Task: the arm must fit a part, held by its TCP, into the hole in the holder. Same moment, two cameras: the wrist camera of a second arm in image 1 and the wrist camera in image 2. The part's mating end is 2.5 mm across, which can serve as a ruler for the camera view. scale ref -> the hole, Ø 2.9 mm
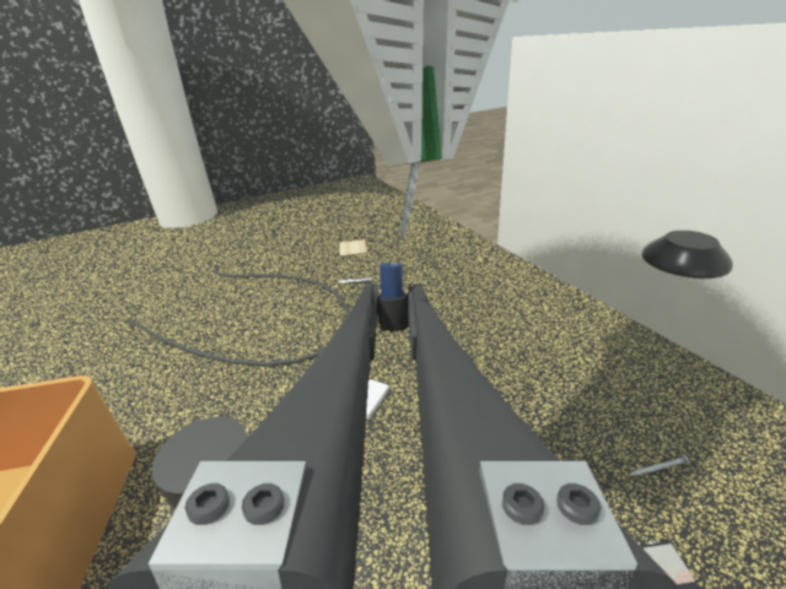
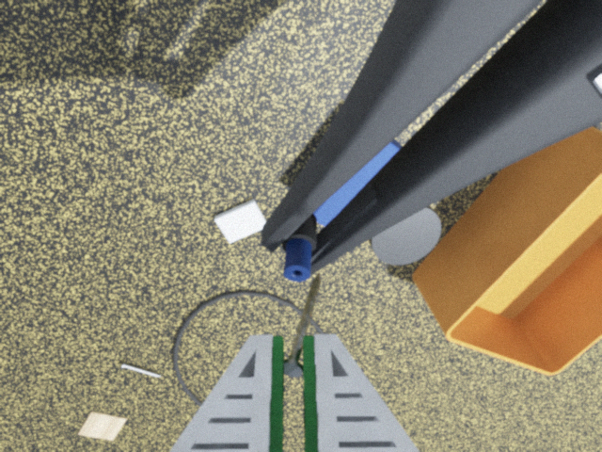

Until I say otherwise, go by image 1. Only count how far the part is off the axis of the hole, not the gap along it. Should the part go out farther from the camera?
Yes

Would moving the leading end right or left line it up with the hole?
Left

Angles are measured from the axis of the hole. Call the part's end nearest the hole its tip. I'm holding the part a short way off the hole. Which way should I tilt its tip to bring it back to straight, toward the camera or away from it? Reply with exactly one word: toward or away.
away

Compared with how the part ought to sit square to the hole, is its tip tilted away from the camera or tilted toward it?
Toward it

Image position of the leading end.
(401, 242)

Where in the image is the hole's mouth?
(390, 265)

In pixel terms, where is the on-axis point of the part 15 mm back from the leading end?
(409, 195)

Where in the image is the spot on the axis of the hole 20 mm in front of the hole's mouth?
(388, 209)

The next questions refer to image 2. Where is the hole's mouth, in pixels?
(297, 273)

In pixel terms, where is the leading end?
(319, 273)

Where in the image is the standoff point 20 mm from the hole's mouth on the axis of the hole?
(293, 329)

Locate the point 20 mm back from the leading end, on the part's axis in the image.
(302, 330)

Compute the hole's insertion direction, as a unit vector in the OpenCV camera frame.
[0.05, -0.72, 0.69]

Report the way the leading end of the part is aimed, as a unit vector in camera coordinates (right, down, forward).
[0.24, -0.62, 0.75]

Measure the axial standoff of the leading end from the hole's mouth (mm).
10.1

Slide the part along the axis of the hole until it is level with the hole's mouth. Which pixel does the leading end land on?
(319, 245)

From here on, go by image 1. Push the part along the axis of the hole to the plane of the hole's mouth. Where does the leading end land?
(402, 272)
